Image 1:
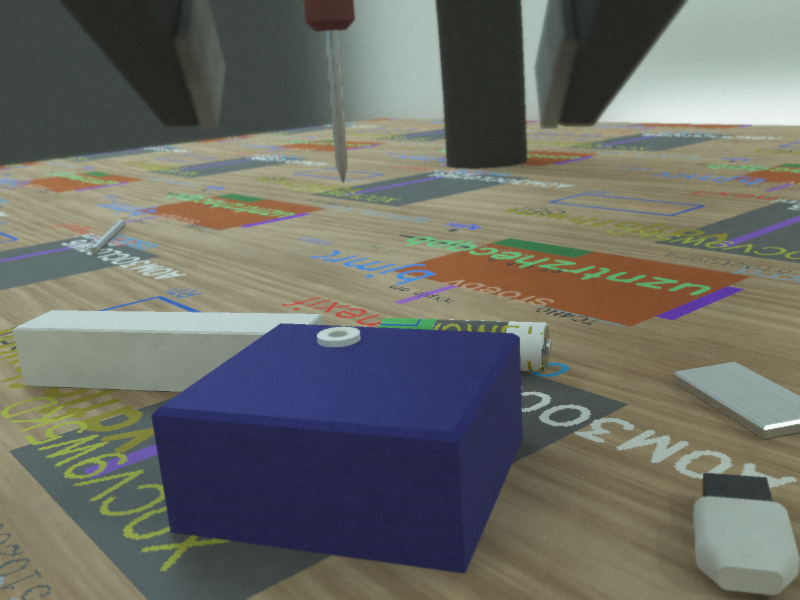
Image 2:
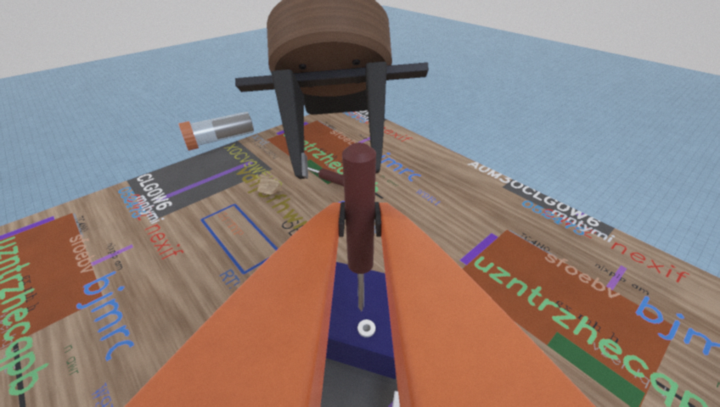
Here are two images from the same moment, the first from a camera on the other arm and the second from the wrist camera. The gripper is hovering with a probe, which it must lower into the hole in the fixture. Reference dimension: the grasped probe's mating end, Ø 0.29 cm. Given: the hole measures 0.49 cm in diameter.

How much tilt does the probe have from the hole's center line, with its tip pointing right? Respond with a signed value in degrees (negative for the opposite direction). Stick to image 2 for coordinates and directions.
0
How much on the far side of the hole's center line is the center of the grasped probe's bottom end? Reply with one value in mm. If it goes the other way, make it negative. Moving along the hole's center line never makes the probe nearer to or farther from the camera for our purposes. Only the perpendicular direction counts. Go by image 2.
-10.7
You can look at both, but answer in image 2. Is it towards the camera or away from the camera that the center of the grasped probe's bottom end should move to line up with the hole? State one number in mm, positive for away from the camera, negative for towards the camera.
10.7
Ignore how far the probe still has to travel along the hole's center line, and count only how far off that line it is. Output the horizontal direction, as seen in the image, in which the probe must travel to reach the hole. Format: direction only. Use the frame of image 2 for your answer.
right
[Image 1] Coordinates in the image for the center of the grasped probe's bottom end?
(343, 182)
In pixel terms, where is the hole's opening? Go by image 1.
(338, 333)
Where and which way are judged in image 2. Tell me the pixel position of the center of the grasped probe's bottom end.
(361, 311)
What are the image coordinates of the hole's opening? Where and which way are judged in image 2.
(366, 327)
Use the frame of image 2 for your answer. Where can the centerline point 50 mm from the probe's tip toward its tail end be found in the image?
(360, 241)
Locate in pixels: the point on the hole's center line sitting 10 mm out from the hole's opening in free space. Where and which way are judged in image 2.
(366, 318)
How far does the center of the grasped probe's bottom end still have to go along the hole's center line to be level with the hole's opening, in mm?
33.9 mm
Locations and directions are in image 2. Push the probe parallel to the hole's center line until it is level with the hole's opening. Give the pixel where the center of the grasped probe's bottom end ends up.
(361, 344)
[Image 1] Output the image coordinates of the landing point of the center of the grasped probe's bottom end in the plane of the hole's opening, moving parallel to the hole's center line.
(355, 319)
